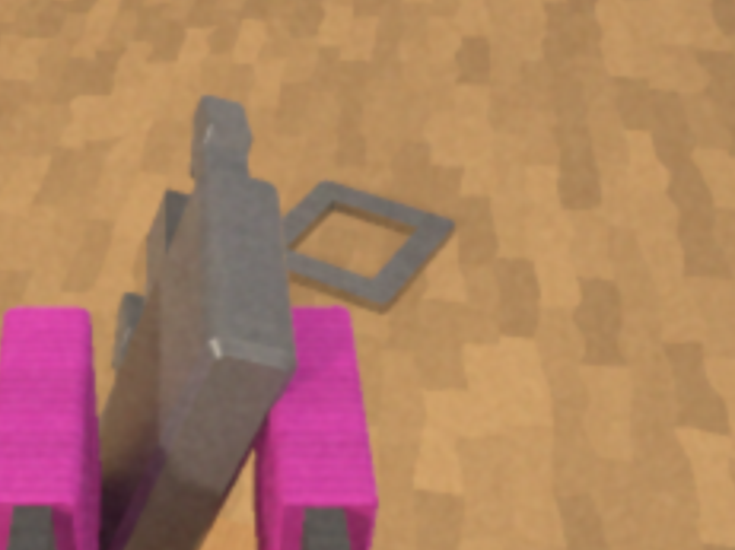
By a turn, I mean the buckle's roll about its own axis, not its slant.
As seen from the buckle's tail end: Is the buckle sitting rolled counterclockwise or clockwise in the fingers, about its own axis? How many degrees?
Clockwise, 18 degrees

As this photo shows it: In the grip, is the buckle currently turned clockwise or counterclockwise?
Clockwise
